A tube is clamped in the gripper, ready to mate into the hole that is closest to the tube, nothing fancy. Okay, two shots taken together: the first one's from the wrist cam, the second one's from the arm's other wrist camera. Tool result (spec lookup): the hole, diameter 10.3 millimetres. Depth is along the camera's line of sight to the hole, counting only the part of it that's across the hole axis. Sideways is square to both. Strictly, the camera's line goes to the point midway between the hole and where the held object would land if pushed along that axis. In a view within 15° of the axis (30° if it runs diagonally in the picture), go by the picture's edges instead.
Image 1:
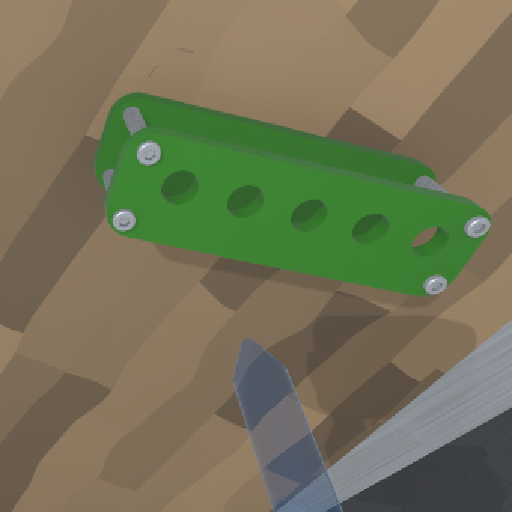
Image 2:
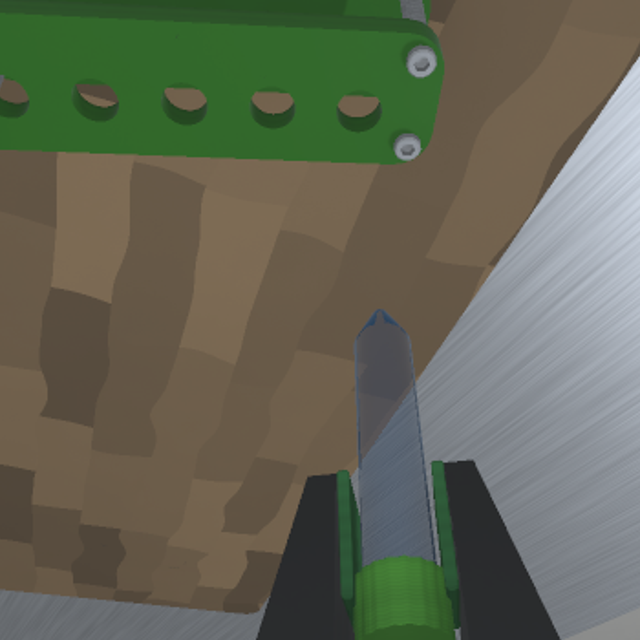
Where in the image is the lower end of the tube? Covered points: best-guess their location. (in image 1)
(247, 342)
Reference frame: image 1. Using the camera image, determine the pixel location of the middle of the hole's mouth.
(180, 187)
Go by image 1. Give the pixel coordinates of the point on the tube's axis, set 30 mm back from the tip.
(299, 489)
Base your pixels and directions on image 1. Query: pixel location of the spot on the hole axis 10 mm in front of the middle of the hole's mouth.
(188, 204)
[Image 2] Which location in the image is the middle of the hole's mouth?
(359, 111)
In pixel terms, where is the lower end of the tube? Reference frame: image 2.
(379, 314)
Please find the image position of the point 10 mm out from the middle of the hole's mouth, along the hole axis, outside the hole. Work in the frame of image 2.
(361, 138)
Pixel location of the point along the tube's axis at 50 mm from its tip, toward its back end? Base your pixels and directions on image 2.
(398, 549)
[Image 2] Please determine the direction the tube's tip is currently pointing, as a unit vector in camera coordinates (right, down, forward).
[0.00, -0.72, 0.69]
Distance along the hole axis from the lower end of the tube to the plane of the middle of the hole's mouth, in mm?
63.8 mm
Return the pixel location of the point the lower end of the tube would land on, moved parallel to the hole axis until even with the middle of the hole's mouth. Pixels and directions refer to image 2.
(362, 105)
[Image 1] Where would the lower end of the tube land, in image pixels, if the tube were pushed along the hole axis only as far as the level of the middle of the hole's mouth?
(176, 192)
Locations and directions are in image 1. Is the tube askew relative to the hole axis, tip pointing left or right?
Right
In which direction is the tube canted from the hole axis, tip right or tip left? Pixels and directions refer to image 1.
Right
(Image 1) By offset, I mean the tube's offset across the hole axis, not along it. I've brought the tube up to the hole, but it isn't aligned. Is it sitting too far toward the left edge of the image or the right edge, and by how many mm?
The left edge, 1.5 mm
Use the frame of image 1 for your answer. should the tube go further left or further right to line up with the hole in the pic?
further right
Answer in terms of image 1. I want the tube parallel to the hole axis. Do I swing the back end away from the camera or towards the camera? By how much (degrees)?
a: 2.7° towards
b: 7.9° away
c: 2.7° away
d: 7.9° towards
d
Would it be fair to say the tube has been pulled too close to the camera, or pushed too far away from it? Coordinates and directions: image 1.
pushed
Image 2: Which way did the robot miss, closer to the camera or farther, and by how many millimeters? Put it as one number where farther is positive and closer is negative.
-1.5 mm
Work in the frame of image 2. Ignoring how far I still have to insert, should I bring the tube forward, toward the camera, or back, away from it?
I should bring it back.
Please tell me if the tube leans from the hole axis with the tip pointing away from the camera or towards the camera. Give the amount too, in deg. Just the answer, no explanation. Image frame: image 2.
Away, 9.2°
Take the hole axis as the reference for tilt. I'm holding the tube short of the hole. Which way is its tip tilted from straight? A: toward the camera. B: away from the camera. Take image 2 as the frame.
B
